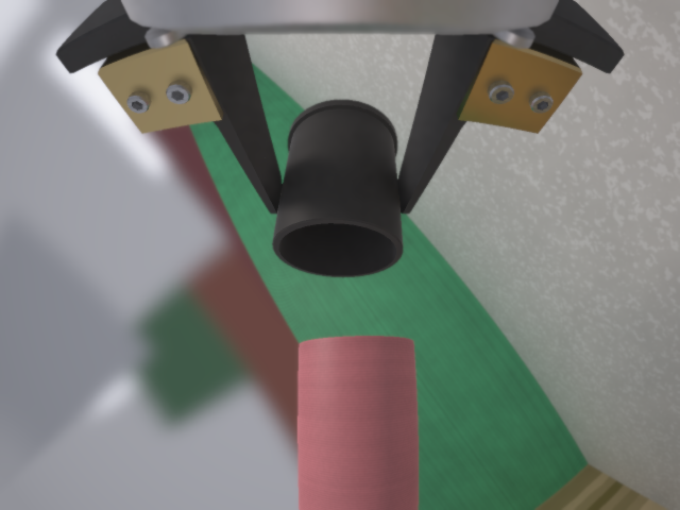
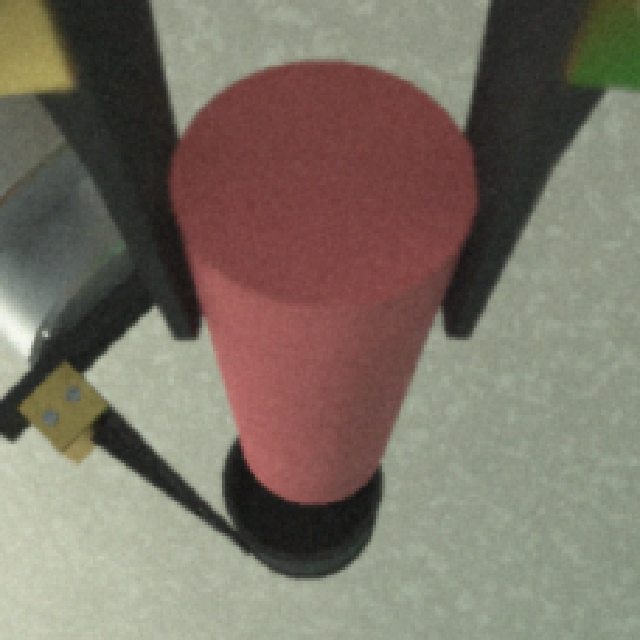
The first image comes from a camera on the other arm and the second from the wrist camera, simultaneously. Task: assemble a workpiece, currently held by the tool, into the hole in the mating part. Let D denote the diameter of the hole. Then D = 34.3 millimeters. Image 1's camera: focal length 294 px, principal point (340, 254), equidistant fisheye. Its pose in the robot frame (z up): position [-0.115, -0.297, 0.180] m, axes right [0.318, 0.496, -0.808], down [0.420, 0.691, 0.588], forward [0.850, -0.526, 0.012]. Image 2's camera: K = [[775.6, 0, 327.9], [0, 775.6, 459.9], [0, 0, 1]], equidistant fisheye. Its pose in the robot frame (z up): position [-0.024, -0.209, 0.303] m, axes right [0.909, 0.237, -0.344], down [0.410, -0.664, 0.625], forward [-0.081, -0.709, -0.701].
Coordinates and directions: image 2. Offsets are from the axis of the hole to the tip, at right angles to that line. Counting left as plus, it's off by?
-3.1 mm
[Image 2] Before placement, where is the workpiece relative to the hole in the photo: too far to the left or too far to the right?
It's too far to the right.
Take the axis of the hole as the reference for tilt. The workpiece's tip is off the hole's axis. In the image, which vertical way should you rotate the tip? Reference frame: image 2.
Up
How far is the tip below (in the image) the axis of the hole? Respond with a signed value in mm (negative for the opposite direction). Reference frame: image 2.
-5.3
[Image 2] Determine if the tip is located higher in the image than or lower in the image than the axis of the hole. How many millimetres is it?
Higher, 5.3 mm
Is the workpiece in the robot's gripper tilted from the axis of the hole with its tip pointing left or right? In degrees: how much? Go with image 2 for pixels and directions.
Left, 1.4°
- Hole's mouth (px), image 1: (337, 254)
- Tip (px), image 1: (356, 346)
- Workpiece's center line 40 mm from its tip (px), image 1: (358, 495)
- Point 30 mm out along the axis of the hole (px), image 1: (332, 358)
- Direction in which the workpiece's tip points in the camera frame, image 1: [-0.01, -0.90, 0.44]
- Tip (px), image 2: (313, 432)
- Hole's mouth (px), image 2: (302, 481)
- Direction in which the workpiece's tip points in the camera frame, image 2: [-0.03, 0.24, 0.97]
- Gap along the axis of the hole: 26.5 mm
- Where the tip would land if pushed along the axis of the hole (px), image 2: (315, 459)
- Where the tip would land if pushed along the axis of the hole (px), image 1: (358, 252)
